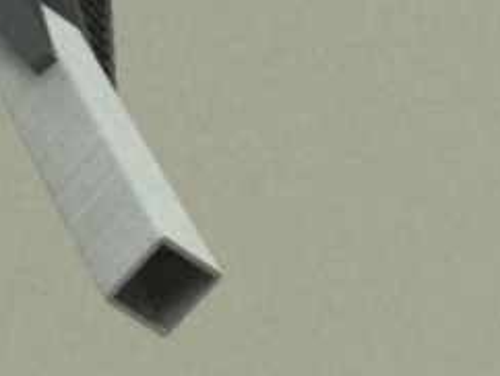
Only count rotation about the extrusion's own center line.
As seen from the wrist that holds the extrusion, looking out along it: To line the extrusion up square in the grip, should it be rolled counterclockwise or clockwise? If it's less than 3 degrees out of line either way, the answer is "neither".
counterclockwise
